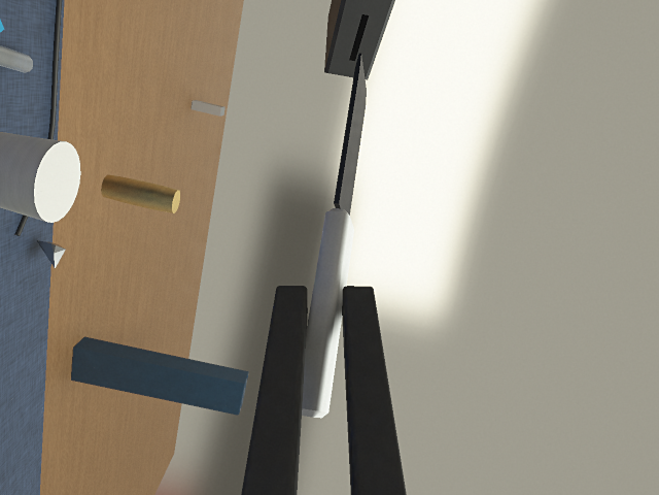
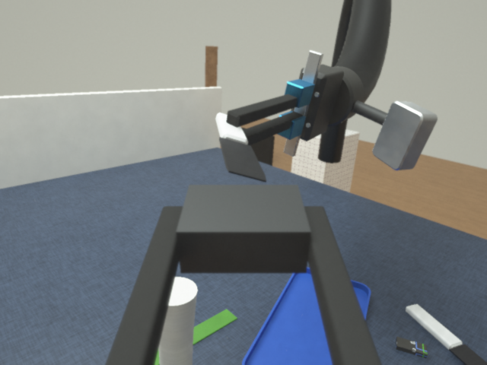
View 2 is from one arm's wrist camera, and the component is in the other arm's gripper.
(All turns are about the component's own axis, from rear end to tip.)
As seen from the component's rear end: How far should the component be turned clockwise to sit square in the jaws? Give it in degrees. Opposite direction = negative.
10

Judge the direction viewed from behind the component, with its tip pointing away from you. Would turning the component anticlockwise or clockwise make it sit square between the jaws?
clockwise

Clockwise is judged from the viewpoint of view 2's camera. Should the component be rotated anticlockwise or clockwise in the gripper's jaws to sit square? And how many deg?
anticlockwise, 10 degrees

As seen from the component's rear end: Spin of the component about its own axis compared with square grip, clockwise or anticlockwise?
anticlockwise
